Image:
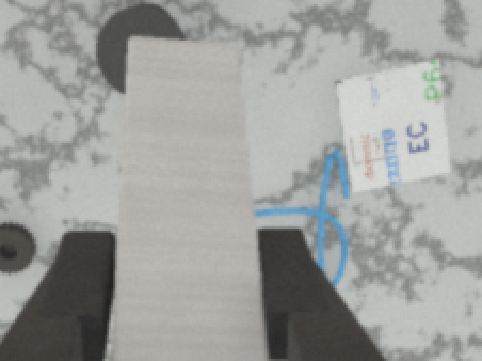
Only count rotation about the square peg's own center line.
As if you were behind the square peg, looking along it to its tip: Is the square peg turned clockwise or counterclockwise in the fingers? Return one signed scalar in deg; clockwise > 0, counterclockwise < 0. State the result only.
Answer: 6
